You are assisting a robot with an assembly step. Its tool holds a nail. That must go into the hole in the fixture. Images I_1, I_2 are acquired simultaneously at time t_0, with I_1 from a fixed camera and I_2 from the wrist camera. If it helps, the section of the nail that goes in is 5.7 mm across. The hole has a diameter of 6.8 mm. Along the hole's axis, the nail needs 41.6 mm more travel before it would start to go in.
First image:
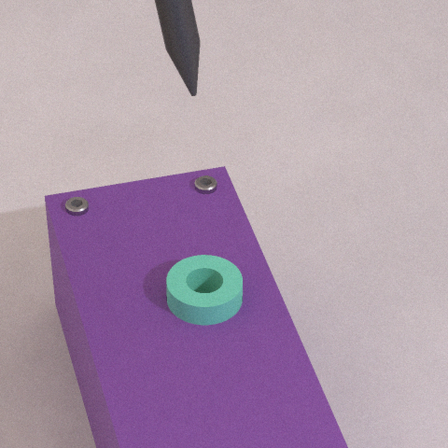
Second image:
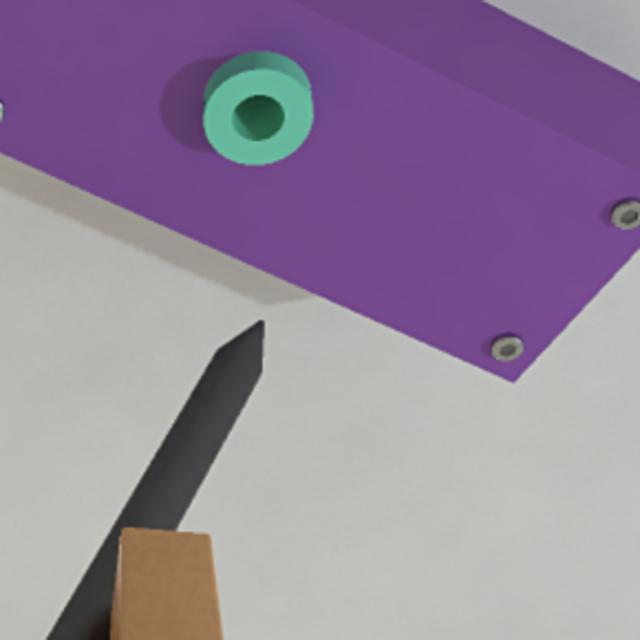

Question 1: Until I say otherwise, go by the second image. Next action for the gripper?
Swing the nail's back end 20° to the right and 5° further from the camera, pivoting on its tip. Move the nail 0.11 cm to the right and 0.13 cm nearer to the camera. Then slide it straight in.
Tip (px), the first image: (194, 95)
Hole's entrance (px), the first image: (204, 280)
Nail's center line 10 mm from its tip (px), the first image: (181, 36)
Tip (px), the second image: (261, 322)
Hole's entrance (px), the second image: (258, 118)
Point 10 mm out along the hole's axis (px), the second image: (260, 160)
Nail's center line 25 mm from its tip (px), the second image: (187, 453)
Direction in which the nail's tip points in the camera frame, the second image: [0.42, -0.63, 0.65]
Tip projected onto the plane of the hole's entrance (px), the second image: (250, 127)
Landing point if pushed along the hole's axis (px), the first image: (195, 281)
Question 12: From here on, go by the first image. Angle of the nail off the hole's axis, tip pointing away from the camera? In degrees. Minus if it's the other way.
-17
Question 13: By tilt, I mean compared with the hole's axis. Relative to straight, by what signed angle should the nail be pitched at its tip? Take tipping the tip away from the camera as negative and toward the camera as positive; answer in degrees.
-17°
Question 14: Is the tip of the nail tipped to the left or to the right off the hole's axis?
Right
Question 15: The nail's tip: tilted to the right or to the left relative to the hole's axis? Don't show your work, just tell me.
Right
